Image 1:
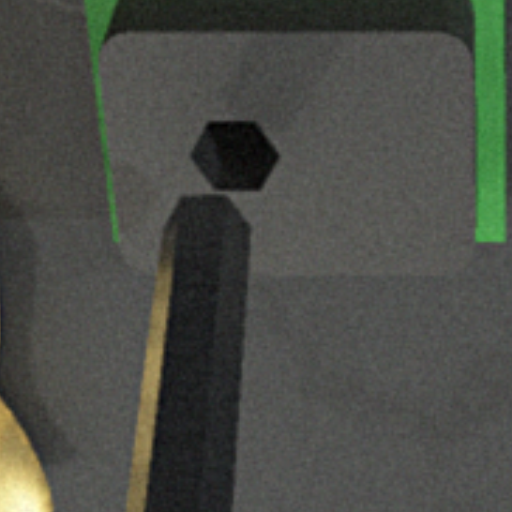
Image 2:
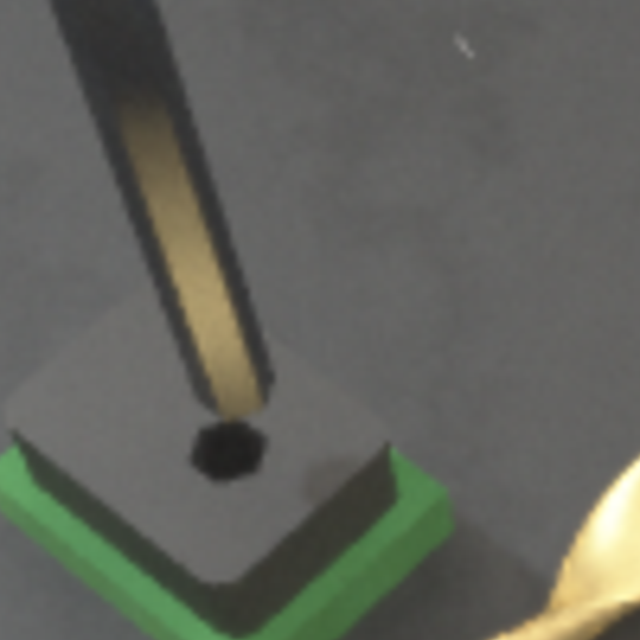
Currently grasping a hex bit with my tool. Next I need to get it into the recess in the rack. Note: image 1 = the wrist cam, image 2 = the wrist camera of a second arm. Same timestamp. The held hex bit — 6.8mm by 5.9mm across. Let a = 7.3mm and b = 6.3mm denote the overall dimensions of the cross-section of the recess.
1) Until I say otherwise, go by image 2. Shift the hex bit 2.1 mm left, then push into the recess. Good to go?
Not yet. Tilt the hex bit's tail end 3° towards the camera, pivoting on its leading end. Then make that move, and push it straight in.
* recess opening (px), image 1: (234, 156)
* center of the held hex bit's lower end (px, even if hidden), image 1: (207, 225)
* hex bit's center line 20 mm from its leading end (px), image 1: (193, 370)
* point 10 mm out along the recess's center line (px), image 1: (221, 219)
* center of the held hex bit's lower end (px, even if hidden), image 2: (237, 392)
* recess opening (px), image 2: (228, 450)
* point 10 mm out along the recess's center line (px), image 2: (207, 382)
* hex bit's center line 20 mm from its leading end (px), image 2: (181, 228)
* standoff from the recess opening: 8.1 mm
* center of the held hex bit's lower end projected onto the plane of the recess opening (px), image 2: (253, 447)
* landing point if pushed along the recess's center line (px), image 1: (218, 174)
